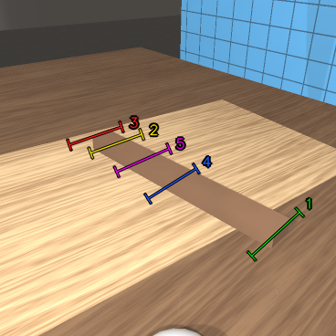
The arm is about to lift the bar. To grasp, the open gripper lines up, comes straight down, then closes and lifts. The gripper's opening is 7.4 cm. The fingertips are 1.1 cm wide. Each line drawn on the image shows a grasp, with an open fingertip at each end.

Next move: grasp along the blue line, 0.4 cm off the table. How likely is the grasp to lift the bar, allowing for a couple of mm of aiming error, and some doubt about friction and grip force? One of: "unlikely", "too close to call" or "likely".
likely
